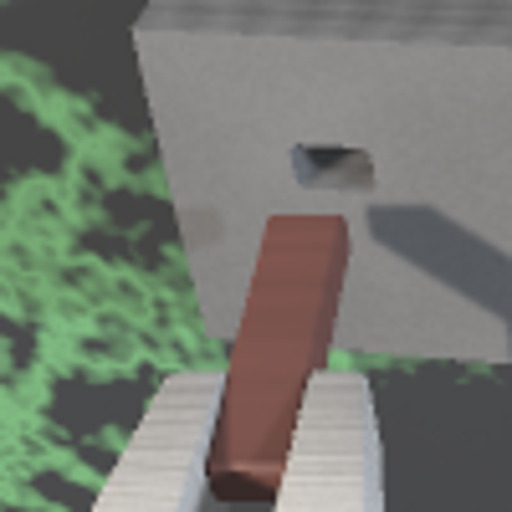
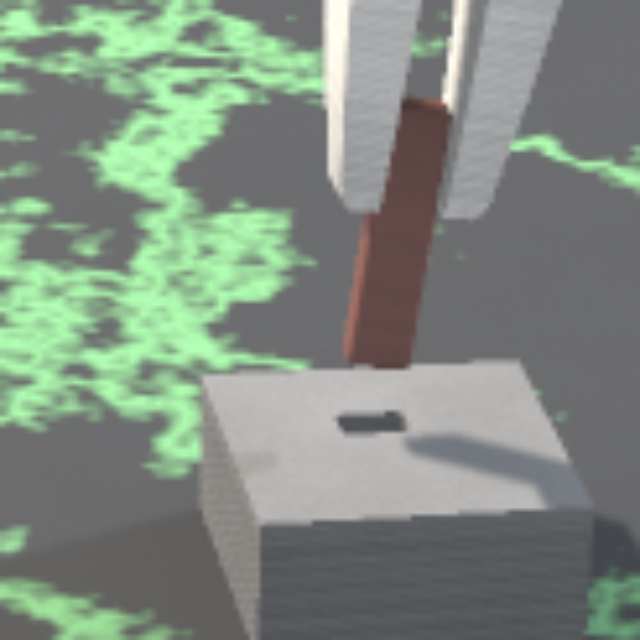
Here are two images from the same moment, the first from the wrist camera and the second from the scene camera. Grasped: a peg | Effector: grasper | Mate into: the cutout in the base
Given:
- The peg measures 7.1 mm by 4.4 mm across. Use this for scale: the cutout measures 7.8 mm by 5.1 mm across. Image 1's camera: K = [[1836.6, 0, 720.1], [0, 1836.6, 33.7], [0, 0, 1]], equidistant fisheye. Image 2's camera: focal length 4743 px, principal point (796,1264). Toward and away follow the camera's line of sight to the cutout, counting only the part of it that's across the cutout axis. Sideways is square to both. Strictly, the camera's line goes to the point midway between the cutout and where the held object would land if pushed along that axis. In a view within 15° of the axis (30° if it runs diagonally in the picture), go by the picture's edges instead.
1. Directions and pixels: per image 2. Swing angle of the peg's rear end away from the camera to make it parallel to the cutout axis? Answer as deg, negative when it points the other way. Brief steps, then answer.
If it were straight, the peg would be seen about 65° from end-on
It's seen about 67° from end-on
Its rear end leans 67 - 65 = 2° farther from the camera, so its tip points closer to the camera
Answer: -2
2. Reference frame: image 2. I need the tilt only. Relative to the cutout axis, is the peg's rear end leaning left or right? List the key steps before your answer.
Tip at (375,361)
30 mm back along its center line: (417,106)
If it were straight, that would be at (383,104)
The difference has a component of 34.7 px right
At about 9.32 px/mm, that's 34.7 / 9.32 = 3.7 mm
Its rear end leans asin(3.7 / 30) = 7° that way, so its tip points left
Answer: Right
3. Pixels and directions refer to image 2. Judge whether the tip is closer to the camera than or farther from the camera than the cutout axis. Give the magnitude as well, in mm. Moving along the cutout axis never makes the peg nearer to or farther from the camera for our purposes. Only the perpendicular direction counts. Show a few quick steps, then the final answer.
Image 2: tip at (375,361), cutout at (372,423)
Image 1: tip at (310,229), cutout at (332,168)
Let g be the gap along the axis, d the offset away from image 2's camera, and s the offset to the right in image 2
s ≈ 0.1 mm
In image 2 it looks 6.7 mm out along the axis: 0.9 g + 0.43 d = 6.7
In image 1 it looks 5.8 mm out along the axis: 0.67 g - 0.72 d - 0.18 s = 5.8
Solving: g = 7.8 mm, d = -0.8 mm
Answer: Closer, 0.8 mm
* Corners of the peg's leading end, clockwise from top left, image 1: (273,215), (341,214), (346,244), (279,244)
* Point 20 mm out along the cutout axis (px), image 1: (268,316)
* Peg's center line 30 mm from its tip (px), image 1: (252,484)
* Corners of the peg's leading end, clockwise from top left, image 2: (346,353), (399,357), (405,370), (352,366)
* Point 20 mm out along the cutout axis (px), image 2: (377,256)
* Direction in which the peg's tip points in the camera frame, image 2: [-0.20, 0.81, 0.54]
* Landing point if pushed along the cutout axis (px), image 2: (373,426)
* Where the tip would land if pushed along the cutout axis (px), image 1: (333,175)
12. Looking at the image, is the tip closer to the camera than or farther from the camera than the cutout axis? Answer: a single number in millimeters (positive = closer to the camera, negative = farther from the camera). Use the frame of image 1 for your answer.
-0.7
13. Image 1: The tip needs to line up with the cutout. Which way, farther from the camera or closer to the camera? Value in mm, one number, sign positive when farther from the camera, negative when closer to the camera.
-0.7
